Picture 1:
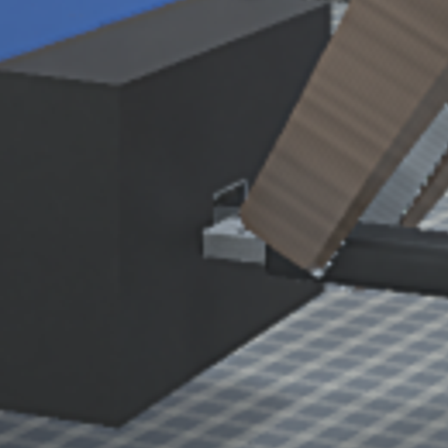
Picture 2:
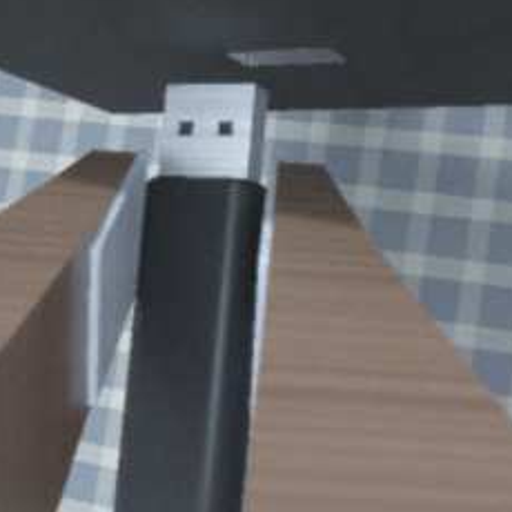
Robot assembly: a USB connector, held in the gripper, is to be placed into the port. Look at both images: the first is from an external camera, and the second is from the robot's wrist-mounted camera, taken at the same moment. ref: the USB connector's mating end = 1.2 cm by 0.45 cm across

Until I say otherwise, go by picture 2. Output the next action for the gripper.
Twist the USB connector 2 degrees counterclockwise, as seen from its back end. Move the USB connector 7.9 mm right and 7.6 mm toward the camera. Then slide it straight in.
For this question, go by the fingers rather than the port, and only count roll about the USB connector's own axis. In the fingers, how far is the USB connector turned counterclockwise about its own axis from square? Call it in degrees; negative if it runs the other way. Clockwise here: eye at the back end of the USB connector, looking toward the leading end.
22
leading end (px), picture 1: (217, 236)
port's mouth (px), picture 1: (229, 203)
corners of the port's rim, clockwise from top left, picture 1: (214, 197), (244, 181), (244, 208), (213, 225)
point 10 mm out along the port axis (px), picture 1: (281, 210)
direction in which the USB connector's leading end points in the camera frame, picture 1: [-0.97, -0.12, 0.23]
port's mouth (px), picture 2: (285, 56)
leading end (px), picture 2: (217, 87)
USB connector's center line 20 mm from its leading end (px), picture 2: (202, 248)
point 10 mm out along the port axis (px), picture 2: (280, 140)
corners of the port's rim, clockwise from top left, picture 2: (228, 53), (326, 49), (343, 60), (247, 64)
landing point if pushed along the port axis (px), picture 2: (219, 66)
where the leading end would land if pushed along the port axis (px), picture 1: (203, 234)
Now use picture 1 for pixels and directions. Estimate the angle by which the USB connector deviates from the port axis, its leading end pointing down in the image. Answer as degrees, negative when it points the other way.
1
